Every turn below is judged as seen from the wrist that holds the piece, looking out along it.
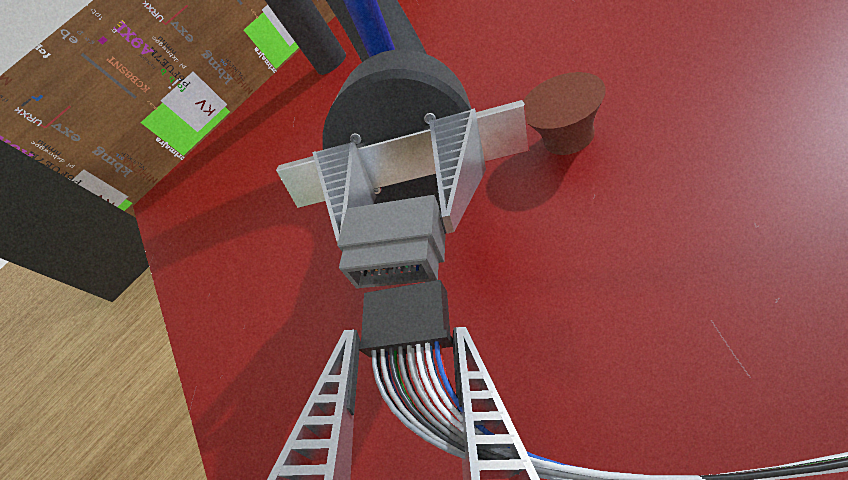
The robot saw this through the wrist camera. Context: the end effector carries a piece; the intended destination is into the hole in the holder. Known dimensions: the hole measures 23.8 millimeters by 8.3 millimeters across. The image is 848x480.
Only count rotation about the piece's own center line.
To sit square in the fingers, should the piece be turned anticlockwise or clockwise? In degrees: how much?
Clockwise, 17°

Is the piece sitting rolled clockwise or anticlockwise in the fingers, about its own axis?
Anticlockwise

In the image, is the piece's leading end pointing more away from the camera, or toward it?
Away
